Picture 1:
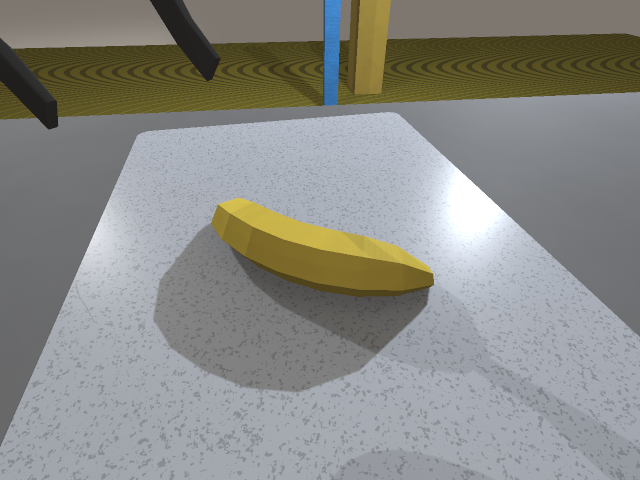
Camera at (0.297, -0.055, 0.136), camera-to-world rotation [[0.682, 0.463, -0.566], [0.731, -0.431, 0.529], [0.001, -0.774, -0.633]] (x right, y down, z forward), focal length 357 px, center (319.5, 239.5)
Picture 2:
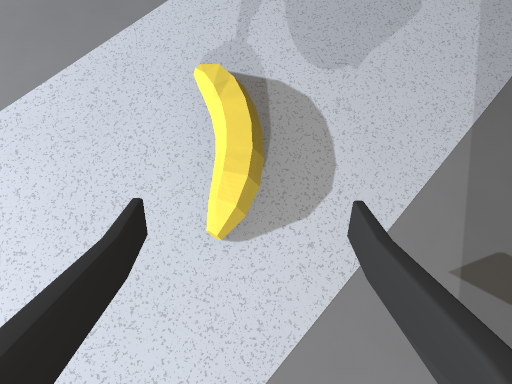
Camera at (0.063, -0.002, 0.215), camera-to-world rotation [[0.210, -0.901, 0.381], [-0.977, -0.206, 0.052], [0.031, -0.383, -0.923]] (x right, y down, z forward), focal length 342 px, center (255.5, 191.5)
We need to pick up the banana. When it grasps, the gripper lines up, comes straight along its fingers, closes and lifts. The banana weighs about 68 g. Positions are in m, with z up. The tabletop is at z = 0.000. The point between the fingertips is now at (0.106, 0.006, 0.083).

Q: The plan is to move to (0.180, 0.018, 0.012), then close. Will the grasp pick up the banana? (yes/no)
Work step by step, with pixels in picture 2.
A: Open fingertips: (194, 144) and (315, 146)
Their height above the table: 0.012 m
Way in: clear.
The fingers overlap it by 0.033 m from their tips.
Width at the pads: 0.033 m
Once gripped, the pads press on it about 5° from head-on.
Weight: about 68 g
Center of mass: (231, 135)
The pads can hold that.
Answer: yes

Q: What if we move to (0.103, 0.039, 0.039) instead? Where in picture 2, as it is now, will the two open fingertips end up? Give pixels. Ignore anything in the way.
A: (106, 235) and (265, 236)

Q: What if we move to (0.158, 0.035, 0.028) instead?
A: (153, 157) and (288, 159)

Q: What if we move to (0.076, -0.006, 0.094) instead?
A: (141, 295) and (385, 296)

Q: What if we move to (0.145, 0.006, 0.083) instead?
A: (174, 136) and (359, 139)
